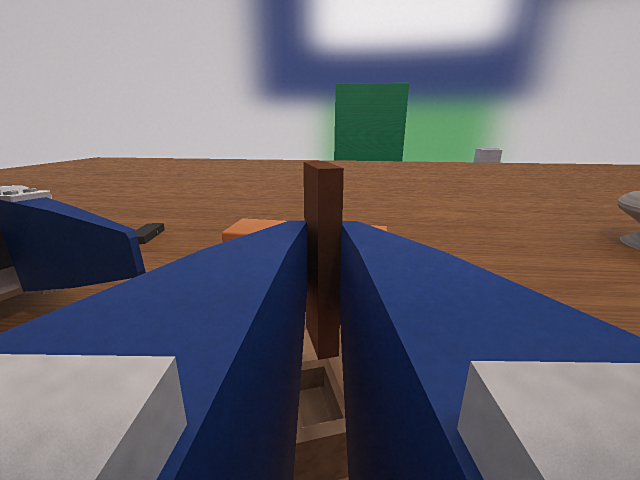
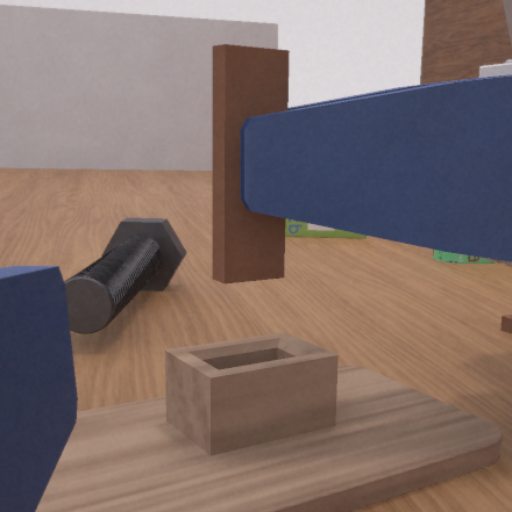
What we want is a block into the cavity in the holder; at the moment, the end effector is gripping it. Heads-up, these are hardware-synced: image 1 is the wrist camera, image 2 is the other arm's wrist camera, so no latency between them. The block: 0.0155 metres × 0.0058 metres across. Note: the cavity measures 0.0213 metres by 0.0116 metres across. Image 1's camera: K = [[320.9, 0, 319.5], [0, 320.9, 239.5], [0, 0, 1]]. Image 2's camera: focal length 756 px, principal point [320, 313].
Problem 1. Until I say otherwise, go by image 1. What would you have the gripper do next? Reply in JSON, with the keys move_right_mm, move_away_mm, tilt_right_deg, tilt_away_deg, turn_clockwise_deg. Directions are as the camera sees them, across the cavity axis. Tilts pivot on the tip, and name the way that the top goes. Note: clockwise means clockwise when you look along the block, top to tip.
{"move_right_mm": -1.8, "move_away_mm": -0.3, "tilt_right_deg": 0, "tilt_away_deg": 0, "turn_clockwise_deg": 0}
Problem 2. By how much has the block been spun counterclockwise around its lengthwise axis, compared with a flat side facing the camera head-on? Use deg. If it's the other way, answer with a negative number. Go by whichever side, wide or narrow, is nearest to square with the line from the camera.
14.7
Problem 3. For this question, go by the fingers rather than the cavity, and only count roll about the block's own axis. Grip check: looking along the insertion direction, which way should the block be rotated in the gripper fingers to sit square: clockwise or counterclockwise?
Clockwise
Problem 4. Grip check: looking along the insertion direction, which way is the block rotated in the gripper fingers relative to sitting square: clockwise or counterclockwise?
Counterclockwise
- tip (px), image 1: [321, 340]
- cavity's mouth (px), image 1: [315, 388]
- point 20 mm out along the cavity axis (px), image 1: [315, 333]
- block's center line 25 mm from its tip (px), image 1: [321, 261]
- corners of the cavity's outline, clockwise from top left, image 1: [290, 367], [324, 361], [344, 413], [303, 421]
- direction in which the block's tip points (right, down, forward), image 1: [0.00, 0.94, 0.33]
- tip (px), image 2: [248, 278]
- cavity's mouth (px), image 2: [251, 352]
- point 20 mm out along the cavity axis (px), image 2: [252, 267]
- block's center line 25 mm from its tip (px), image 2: [249, 167]
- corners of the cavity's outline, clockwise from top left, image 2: [198, 352], [277, 340], [303, 352], [222, 366]
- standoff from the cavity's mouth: 17.2 mm
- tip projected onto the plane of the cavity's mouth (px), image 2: [248, 350]
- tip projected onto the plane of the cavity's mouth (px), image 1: [320, 387]
